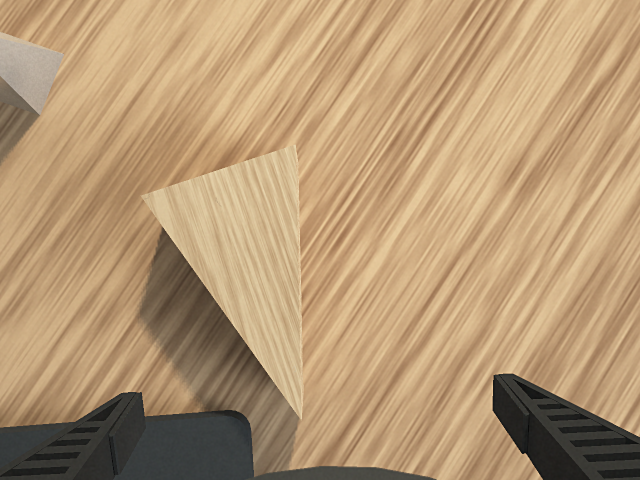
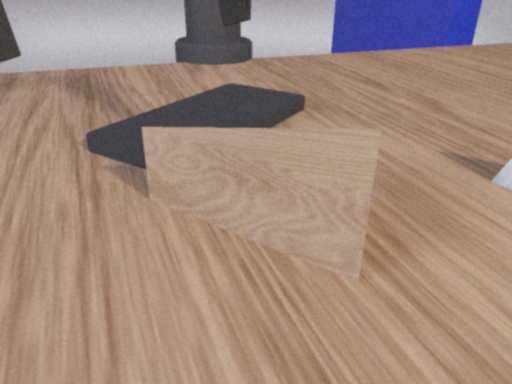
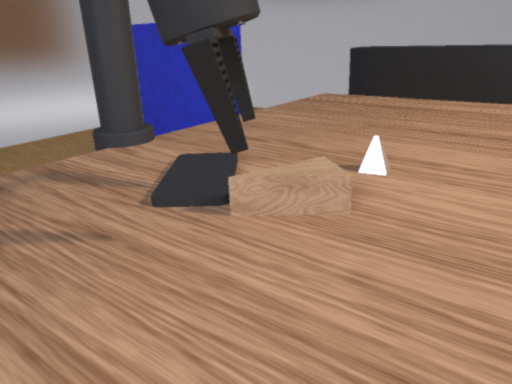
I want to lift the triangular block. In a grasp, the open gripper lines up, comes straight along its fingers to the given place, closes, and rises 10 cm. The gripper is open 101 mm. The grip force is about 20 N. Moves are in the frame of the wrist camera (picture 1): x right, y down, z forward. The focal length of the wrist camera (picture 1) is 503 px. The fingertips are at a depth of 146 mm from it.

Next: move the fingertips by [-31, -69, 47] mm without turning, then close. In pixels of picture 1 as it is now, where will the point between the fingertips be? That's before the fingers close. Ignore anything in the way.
[238, 181]

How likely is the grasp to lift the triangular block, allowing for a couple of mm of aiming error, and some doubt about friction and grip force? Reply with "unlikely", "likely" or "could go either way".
likely

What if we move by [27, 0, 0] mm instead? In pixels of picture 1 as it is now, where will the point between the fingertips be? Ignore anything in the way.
[411, 400]
